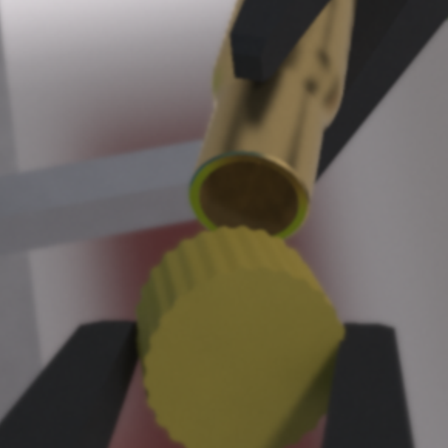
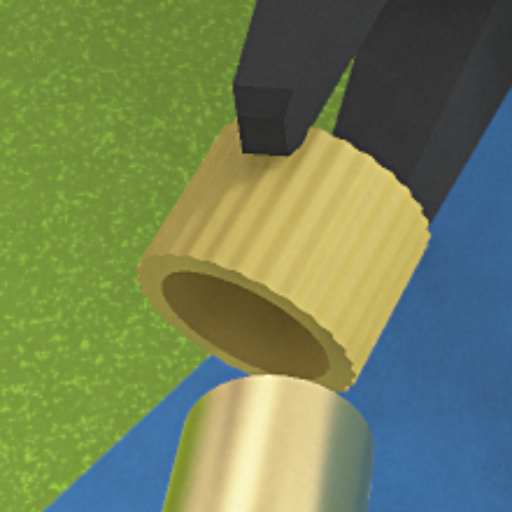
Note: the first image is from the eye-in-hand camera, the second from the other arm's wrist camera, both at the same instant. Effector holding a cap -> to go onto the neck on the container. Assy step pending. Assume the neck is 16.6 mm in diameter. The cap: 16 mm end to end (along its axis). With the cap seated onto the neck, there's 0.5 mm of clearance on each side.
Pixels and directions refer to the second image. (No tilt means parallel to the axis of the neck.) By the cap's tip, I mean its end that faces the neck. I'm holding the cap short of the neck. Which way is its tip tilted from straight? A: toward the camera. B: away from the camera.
B
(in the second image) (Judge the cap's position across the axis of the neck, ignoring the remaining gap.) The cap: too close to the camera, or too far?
Too far
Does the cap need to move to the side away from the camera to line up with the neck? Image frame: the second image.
No
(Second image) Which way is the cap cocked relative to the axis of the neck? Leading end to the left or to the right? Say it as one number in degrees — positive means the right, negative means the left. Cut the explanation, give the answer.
-17
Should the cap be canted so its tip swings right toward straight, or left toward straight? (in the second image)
Right
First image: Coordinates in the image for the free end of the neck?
(248, 201)
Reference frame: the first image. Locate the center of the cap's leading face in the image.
(228, 314)
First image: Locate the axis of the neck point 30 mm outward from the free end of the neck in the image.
(207, 370)
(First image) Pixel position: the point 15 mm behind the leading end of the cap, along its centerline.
(246, 360)
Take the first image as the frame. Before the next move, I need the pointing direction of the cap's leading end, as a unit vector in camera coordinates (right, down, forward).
[-0.30, -0.15, 0.94]
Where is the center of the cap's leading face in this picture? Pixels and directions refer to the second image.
(244, 327)
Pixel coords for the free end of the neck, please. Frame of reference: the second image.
(279, 443)
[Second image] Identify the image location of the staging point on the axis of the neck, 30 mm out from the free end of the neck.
(320, 228)
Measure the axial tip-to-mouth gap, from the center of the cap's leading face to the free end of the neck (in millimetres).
16 mm
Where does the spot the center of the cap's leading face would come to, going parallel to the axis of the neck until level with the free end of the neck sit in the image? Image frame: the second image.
(217, 448)
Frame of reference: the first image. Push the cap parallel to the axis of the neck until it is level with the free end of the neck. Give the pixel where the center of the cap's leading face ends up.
(248, 232)
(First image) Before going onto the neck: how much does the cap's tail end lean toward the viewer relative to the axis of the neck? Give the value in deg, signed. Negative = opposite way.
28
